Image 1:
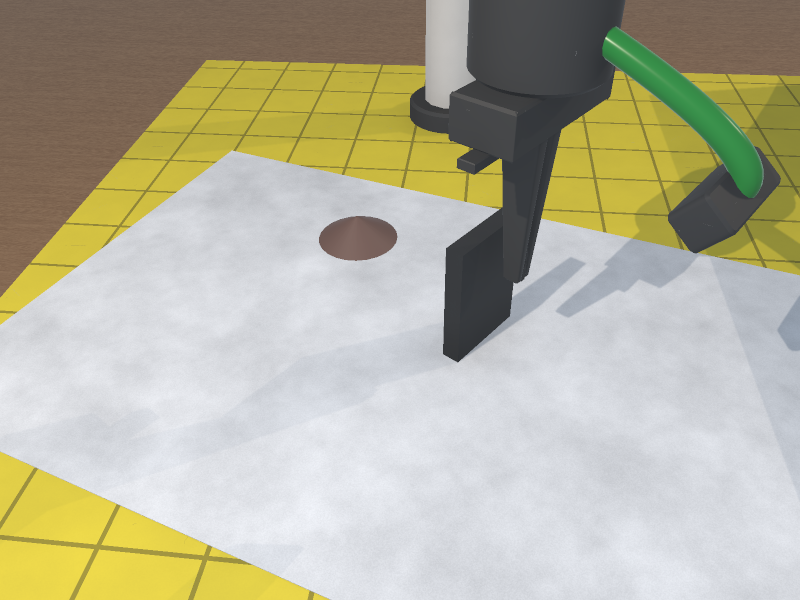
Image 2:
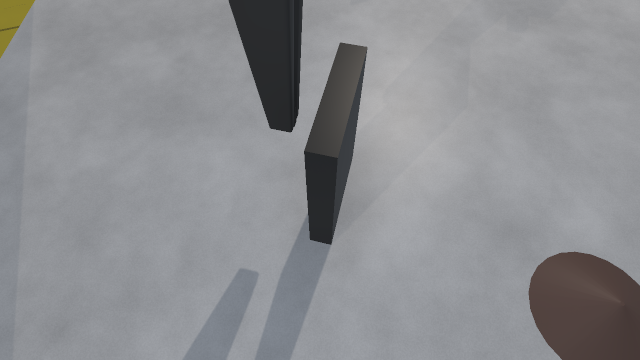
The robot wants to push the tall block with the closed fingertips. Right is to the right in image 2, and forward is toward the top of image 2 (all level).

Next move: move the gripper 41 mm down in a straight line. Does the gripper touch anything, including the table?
No.
